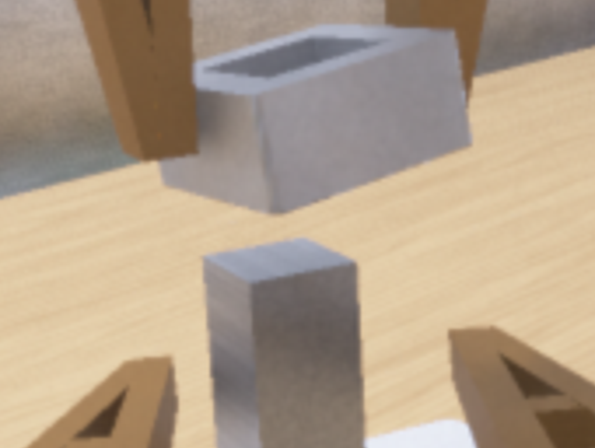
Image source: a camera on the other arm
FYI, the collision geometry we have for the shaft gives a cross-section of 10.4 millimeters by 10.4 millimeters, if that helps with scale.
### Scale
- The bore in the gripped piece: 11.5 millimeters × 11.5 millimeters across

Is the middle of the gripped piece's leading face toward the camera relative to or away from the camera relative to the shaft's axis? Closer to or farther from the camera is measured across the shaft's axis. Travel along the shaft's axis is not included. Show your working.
Leading end at (314, 167), shaft at (278, 258)
Gap along the axis ≈ 9.6 mm
Pushed straight on, it lands at (320, 277)
Its miss has a component of 21.6 px toward the camera
Scale that way ≈ 3.23 px/mm
Offset = 21.6 / 3.23 = 6.7 mm
=> Toward

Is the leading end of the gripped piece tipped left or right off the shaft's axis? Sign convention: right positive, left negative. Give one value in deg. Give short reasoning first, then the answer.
Leading end at (314, 167)
10 mm back along its center line: (291, 49)
If it were straight, that would be at (307, 46)
The difference has a component of 16.6 px left
At about 12.33 px/mm, that's 16.6 / 12.33 = 1.3 mm
Its rear end leans asin(1.3 / 10) = 7° that way, so its leading end points right
=> 7

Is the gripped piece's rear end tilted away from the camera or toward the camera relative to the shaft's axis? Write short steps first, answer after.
Leading end at (314, 167)
10 mm back along its center line: (291, 49)
If it were straight, that would be at (307, 46)
The difference has a component of 0.5 px toward the camera
At about 1.67 px/mm, that's 0.5 / 1.67 = 0.3 mm
Its rear end leans asin(0.3 / 10) = 2° that way, so its leading end points away from the camera
=> Toward

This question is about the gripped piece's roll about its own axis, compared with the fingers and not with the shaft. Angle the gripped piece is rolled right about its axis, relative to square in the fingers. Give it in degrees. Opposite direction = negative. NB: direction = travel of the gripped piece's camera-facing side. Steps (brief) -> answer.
Across its leading end, its midline runs from (213, 201) to (407, 134)
Square in the fingers, that would run from (208, 200) to (413, 135)
So it's rolled about 6° right
=> 6
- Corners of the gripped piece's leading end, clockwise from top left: (159, 187), (345, 125), (478, 145), (275, 218)
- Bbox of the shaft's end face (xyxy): [201, 236, 357, 282]
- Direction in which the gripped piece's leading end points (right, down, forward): [0.19, 0.95, 0.26]
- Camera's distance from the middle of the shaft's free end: 13.2 cm
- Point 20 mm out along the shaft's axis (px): (264, 33)
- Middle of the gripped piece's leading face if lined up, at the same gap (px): (271, 153)
